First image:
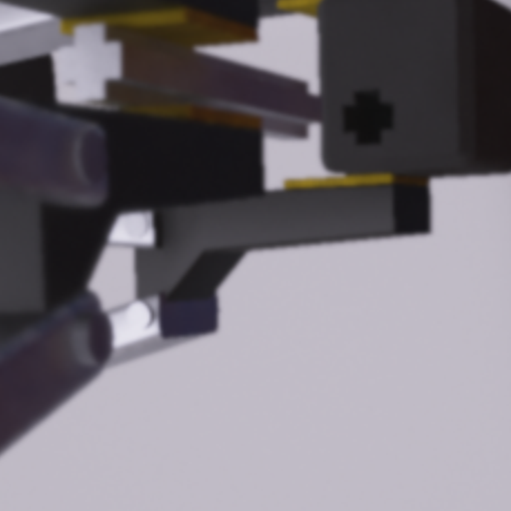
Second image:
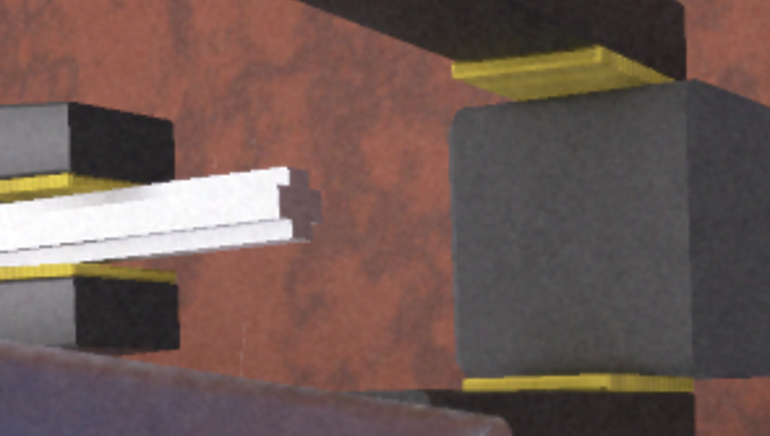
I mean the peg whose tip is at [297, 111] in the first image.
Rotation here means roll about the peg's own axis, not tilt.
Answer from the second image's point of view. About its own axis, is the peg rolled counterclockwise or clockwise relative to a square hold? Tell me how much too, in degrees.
counterclockwise, 1 degree

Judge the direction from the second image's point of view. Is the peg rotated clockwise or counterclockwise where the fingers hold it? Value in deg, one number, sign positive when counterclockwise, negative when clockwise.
1
